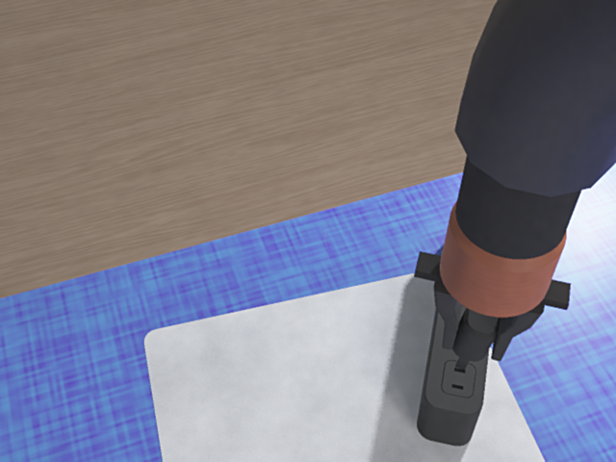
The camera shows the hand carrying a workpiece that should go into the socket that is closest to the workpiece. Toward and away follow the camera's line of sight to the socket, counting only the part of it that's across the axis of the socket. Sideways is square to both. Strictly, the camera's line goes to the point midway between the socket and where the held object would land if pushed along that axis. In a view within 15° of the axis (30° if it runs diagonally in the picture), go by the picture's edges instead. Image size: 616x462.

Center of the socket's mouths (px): [458, 378]
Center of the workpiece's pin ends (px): [461, 359]
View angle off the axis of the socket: 31 deg
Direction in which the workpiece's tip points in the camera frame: [-0.11, 0.62, 0.78]
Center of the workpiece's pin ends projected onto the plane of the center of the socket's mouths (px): [456, 377]
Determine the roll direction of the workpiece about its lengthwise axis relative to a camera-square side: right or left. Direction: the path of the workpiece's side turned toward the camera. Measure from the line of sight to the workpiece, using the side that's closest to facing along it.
Right
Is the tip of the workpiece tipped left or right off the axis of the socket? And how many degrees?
Left, 6 deg
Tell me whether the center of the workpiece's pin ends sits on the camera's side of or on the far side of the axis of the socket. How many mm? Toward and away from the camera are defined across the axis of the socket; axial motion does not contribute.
0 mm
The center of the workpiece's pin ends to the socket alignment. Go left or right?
Right
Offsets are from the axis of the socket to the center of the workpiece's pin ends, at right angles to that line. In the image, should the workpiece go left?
No
